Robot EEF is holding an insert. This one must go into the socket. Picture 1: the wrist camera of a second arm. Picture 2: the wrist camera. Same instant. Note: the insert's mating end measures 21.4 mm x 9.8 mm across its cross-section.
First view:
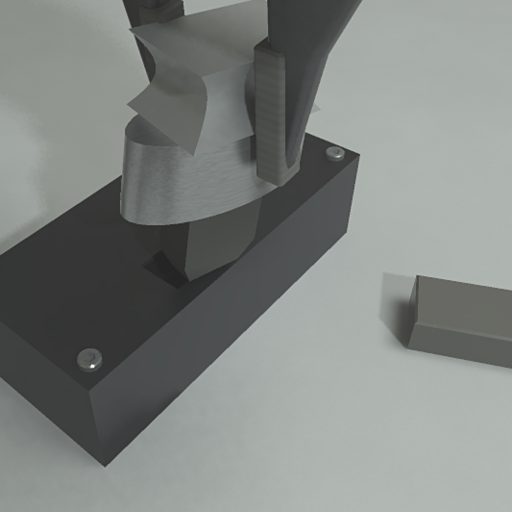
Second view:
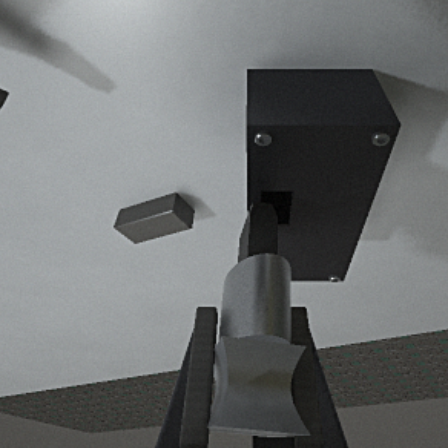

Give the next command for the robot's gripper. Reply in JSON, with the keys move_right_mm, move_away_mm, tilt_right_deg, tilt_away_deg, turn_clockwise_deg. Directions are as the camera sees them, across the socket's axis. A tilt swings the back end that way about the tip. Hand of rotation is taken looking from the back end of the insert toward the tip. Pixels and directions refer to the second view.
{"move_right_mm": 7.1, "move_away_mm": 3.1, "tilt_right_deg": 4, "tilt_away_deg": -5, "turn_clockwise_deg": -12}
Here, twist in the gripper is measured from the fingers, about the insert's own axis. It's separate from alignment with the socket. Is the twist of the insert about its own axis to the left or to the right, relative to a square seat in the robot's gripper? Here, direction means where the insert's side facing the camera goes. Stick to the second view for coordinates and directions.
right
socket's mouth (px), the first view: (190, 251)
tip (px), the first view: (205, 261)
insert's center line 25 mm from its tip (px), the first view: (215, 178)
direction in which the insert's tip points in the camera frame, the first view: [-0.07, 0.76, 0.65]
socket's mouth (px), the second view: (276, 209)
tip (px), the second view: (258, 211)
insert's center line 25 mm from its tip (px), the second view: (255, 284)
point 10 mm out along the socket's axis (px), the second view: (277, 233)
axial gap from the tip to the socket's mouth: 3 mm
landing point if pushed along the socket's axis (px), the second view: (258, 205)
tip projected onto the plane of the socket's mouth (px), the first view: (205, 269)
